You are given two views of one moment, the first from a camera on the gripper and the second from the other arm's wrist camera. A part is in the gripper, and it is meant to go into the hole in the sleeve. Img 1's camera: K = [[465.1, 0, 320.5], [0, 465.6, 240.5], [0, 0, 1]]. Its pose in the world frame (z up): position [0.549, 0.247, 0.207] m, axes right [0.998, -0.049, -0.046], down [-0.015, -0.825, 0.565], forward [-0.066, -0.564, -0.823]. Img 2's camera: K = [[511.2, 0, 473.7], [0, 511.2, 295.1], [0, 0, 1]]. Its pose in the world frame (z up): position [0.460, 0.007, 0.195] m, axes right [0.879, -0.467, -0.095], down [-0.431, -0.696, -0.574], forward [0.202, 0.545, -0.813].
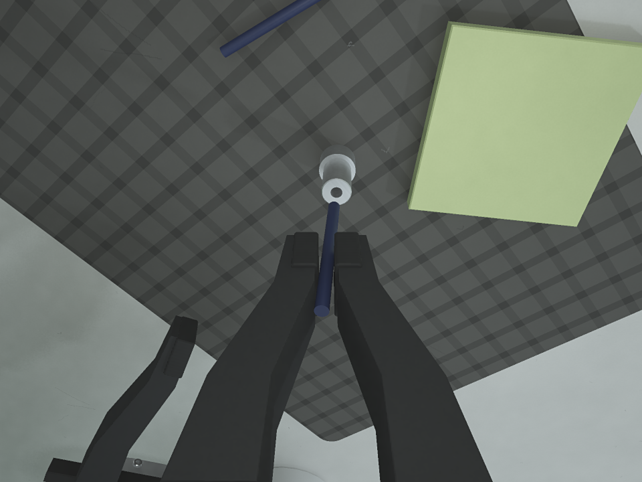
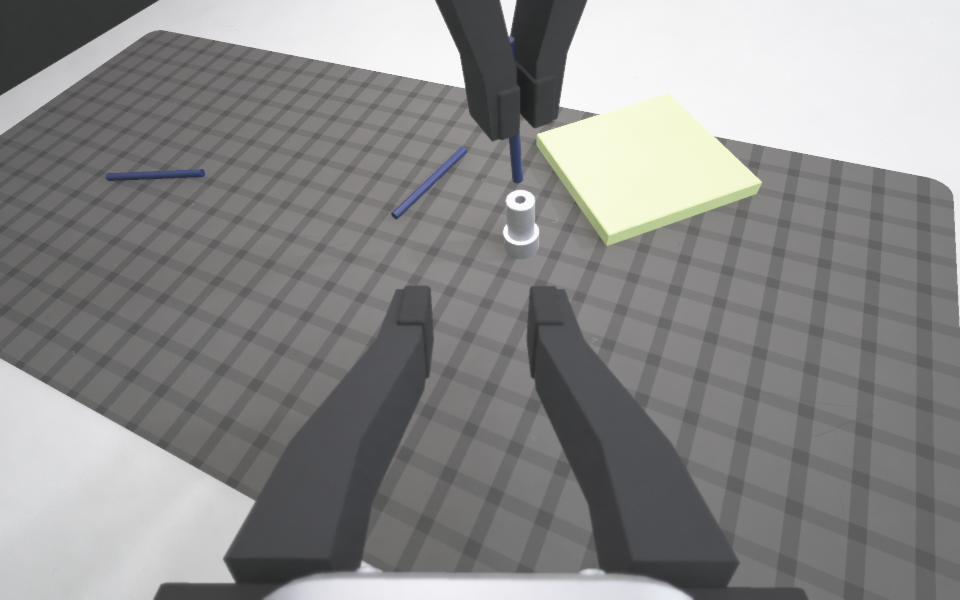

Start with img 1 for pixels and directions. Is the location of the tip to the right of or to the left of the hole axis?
Left
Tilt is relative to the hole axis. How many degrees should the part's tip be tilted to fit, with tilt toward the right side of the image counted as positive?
-2°
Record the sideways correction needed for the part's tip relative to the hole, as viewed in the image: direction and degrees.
Left, 2°
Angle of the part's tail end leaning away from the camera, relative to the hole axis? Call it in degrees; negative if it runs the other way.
0
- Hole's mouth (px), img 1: [336, 192]
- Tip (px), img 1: [334, 206]
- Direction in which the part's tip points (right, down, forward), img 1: [0.08, -0.56, 0.82]
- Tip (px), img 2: [517, 179]
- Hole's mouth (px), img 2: [520, 199]
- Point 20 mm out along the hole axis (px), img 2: [519, 164]
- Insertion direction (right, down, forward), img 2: [0.09, 0.57, 0.81]
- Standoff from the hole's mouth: 12 mm
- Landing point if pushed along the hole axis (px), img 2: [518, 200]
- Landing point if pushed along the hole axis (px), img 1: [334, 192]
